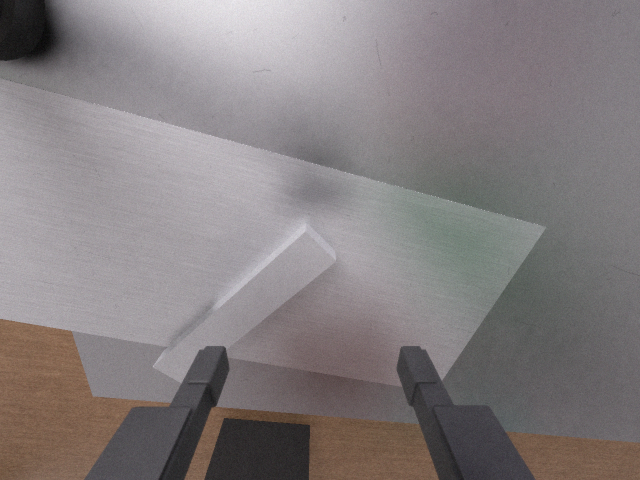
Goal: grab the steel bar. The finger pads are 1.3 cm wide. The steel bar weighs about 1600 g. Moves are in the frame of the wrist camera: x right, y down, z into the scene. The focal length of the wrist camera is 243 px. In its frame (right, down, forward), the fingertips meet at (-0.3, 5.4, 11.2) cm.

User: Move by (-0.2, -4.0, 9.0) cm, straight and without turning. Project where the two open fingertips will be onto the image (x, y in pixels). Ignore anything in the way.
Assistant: (267, 256) and (361, 257)

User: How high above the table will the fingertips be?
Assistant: 3.3 cm

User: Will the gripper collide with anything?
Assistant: No.

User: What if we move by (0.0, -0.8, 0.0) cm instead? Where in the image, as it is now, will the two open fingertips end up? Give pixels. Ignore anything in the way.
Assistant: (228, 339) and (398, 339)

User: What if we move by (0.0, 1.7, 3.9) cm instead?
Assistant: (252, 354) and (377, 354)
